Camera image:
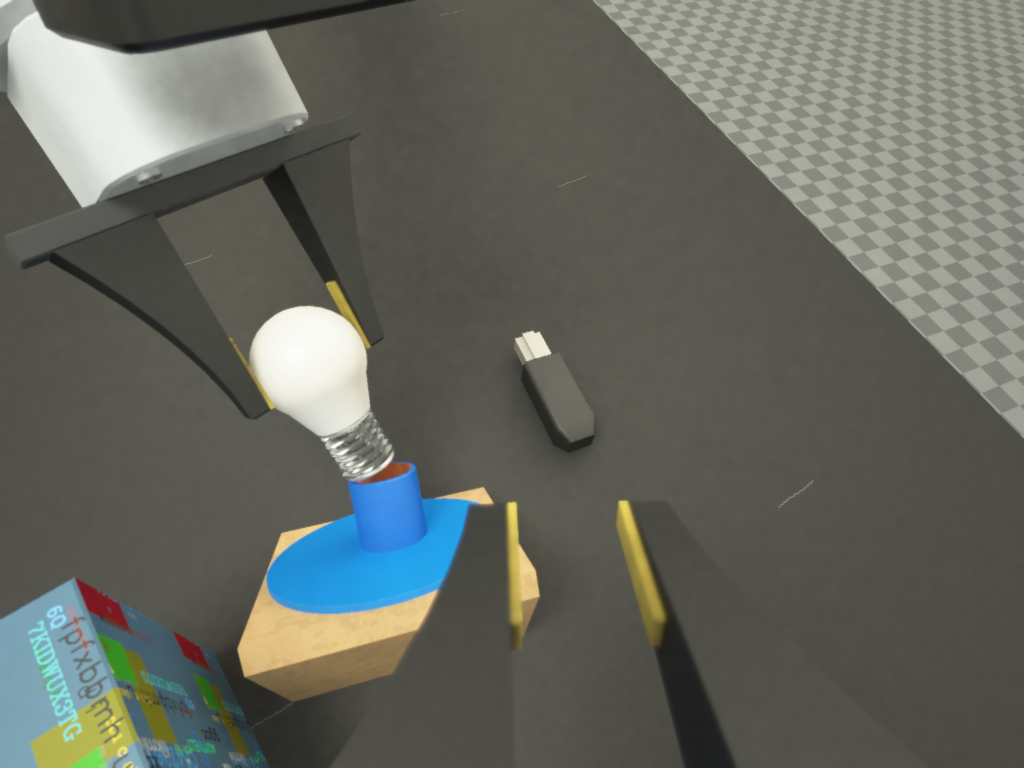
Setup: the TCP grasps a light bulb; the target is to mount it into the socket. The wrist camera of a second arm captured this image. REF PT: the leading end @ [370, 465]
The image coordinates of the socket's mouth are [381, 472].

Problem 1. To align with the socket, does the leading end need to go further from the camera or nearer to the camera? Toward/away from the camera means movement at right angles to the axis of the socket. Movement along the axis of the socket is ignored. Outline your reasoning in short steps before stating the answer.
Leading end at [370, 465], socket at [381, 472]
Gap along the axis ≈ 3.8 mm
Pushed straight in, it lands at [373, 477]
Its miss has a component of 3.1 px nearer to the camera
Scale that way ≈ 0.89 px/mm
Offset = 3.1 / 0.89 = 3.5 mm
So: Further

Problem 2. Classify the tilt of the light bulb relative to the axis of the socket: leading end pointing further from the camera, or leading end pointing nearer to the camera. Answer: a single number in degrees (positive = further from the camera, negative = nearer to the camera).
8

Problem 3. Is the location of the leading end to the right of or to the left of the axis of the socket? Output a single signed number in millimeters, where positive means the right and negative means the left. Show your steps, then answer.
Leading end at [370, 465], socket at [381, 472]
Gap along the axis ≈ 3.8 mm
Pushed straight in, it lands at [373, 477]
Its miss has a component of 9.5 px to the left
Scale that way ≈ 3.37 px/mm
Offset = 9.5 / 3.37 = 2.8 mm
So: -2.8

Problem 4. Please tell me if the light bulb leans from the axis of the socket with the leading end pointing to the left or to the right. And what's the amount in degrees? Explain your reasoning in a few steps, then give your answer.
Leading end at [370, 465]
50 mm back along its center line: [284, 318]
If it were straight, that would be at [338, 300]
The difference has a component of 55.3 px to the left
At about 3.74 px/mm, that's 55.3 / 3.74 = 14.8 mm
Its tail end leans asin(14.8 / 50) = 17° that way, so its leading end points to the right
So: 17° right

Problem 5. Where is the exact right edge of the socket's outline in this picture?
[411, 465]

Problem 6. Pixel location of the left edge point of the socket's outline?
[351, 479]

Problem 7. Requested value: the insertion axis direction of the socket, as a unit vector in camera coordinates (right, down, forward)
[0.15, 0.98, 0.16]

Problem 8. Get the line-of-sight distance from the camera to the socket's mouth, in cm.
19.2 cm

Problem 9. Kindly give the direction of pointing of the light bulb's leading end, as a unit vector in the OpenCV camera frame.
[0.39, 0.85, 0.36]

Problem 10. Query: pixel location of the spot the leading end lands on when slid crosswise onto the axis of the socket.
[379, 460]
